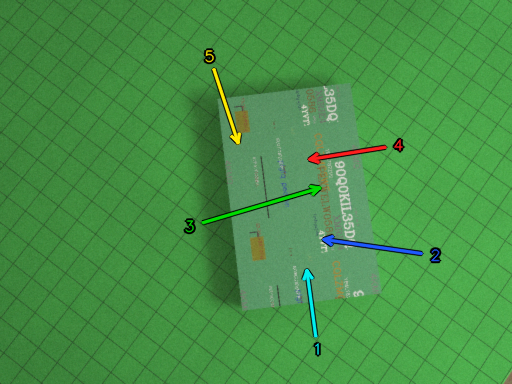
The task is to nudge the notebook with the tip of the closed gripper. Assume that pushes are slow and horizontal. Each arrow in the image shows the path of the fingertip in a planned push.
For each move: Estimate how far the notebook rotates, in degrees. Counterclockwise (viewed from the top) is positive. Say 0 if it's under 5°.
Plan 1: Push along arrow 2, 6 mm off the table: -19
